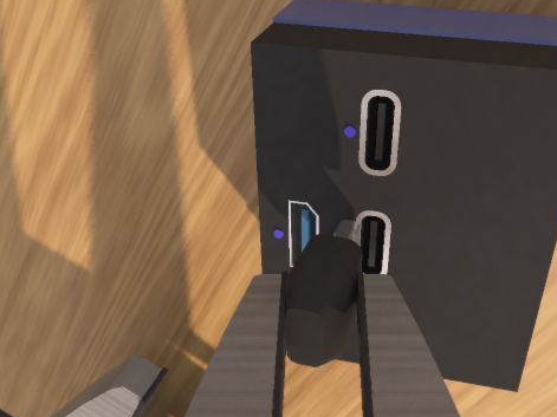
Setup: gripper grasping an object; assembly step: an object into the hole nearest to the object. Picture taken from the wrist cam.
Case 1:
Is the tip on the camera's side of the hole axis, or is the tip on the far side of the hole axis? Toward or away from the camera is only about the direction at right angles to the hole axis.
Far side
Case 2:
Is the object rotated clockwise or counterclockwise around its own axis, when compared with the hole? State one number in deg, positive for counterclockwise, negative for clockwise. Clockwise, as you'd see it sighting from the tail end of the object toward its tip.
0
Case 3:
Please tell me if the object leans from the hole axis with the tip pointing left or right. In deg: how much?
Right, 3°
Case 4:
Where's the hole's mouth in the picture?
x=371, y=246
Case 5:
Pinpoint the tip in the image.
x=348, y=248
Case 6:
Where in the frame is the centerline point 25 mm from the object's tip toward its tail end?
x=309, y=328
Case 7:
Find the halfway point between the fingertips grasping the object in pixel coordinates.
x=322, y=285
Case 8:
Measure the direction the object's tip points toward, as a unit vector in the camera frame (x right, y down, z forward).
[0.29, -0.56, 0.78]
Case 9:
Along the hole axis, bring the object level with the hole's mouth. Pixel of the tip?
x=350, y=244
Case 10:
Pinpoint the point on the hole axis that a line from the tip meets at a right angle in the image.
x=370, y=251
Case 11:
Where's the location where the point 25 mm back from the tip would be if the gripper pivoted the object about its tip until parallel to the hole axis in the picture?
x=316, y=329
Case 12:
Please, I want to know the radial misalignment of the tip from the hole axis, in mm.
4.2 mm
